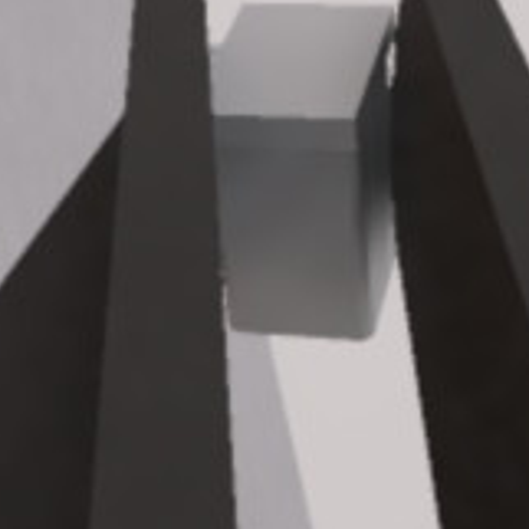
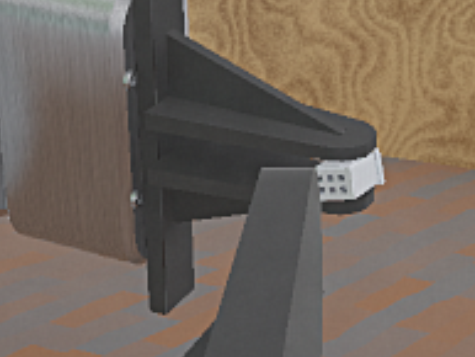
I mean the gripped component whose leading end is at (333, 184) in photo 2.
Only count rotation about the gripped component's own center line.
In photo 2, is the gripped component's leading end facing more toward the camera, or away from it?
Toward
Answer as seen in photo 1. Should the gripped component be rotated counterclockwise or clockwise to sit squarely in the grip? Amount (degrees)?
16° counterclockwise
